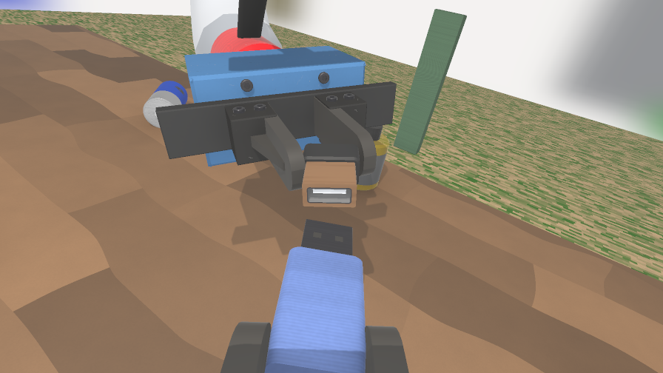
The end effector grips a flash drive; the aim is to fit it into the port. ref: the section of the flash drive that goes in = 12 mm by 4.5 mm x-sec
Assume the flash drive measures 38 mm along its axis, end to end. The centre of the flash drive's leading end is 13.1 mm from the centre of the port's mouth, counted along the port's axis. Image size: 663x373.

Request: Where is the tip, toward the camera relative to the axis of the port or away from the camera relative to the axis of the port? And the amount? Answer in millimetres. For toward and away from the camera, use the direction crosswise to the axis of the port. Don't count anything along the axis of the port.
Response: away, 2 mm
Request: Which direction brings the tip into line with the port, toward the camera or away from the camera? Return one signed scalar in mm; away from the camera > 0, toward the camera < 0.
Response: -2
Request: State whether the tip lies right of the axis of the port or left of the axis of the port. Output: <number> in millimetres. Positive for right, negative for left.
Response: 0
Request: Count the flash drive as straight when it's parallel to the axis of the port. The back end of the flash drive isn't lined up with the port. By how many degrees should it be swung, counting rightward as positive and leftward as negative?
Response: +2°
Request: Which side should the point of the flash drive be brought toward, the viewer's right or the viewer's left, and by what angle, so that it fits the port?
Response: The viewer's left, 2°
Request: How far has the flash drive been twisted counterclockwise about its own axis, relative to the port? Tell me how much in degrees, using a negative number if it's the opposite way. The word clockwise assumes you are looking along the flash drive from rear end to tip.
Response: -10
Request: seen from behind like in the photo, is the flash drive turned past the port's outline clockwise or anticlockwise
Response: clockwise
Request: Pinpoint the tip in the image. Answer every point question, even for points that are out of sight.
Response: [327, 229]
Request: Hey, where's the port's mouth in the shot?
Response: [329, 195]
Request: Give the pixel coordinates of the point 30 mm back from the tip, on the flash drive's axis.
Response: [318, 334]
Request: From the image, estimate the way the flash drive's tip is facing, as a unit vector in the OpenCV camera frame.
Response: [0.05, -0.52, 0.85]
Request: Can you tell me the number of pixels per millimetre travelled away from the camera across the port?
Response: 2.9
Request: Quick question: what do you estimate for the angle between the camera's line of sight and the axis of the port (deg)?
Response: 34°
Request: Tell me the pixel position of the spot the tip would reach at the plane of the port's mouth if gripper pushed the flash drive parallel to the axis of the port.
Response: [329, 200]
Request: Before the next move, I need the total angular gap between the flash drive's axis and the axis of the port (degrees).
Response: 2°
